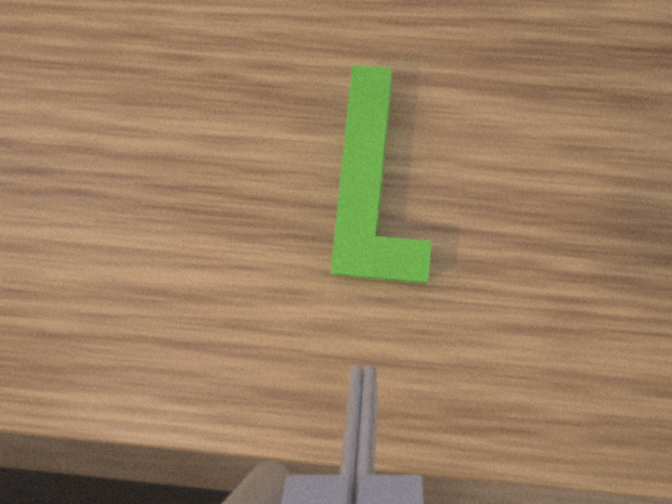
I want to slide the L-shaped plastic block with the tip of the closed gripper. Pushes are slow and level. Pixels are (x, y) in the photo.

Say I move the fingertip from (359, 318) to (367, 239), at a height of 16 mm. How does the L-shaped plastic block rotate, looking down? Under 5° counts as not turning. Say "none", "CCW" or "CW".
none
